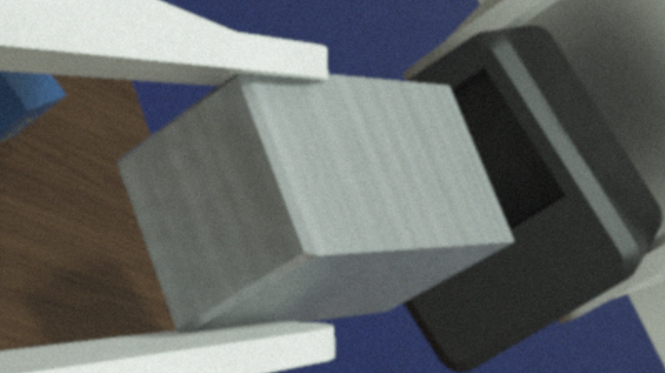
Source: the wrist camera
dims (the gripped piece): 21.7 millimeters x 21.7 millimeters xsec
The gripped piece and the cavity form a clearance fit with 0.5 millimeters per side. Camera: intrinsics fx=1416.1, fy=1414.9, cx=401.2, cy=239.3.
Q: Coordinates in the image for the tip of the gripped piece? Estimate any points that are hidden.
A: (420, 200)
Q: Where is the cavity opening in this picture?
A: (463, 171)
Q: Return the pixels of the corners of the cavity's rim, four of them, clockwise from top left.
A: (363, 147), (484, 66), (566, 196), (442, 272)
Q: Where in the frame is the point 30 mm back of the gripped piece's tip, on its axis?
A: (266, 204)
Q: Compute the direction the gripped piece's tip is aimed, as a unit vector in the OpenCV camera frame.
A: [0.58, -0.04, 0.81]
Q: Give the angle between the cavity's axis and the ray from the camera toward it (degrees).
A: 15°
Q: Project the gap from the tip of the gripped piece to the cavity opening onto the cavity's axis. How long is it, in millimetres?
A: Can't tell exactly when looking along the axis: probably 25 to 47 mm. A side view would help.
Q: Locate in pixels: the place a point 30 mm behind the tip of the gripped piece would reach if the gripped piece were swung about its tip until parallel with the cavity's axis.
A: (351, 240)
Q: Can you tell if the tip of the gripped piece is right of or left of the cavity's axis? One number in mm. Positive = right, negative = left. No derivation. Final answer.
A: 2
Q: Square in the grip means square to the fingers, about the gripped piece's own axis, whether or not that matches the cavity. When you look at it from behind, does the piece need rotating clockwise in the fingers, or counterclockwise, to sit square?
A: clockwise
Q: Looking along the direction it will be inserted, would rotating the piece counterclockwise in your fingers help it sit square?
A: No
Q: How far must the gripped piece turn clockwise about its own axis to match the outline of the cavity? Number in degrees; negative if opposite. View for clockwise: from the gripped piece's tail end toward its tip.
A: -4
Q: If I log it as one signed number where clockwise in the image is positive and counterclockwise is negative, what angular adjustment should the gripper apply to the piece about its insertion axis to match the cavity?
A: -4°
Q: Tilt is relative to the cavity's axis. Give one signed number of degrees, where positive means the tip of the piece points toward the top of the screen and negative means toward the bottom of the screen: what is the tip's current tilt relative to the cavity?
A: -6
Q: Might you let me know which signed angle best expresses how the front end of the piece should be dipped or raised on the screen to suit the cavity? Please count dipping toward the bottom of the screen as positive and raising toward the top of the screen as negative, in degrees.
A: -6°
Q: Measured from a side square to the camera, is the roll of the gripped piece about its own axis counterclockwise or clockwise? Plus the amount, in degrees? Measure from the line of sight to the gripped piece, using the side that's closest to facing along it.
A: Counterclockwise, 25°
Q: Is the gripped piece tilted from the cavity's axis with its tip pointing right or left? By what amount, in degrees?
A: Right, 21°
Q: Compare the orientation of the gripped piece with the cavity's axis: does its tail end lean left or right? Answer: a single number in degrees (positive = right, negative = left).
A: -21
